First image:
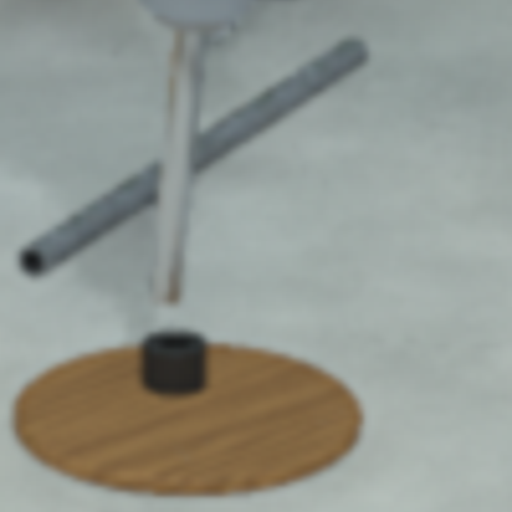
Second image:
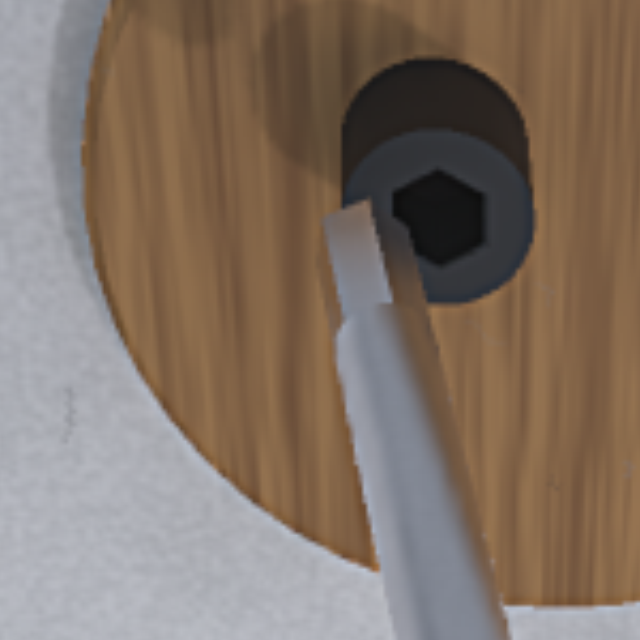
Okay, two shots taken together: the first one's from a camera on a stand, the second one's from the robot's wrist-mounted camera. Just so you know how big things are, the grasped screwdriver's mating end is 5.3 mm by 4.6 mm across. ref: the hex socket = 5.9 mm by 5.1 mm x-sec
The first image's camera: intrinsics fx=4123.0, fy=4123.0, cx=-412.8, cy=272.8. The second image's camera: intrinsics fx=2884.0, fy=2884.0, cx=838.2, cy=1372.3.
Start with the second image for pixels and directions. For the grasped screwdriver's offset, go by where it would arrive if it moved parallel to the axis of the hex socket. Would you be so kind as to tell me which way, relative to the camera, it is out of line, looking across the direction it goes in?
Toward the camera
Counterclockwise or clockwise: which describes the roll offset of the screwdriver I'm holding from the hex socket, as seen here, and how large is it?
Clockwise, 9°.
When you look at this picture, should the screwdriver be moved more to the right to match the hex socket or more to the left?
right
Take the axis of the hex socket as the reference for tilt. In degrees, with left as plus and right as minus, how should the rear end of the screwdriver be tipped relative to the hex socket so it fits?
+7°
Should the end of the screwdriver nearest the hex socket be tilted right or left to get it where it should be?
right
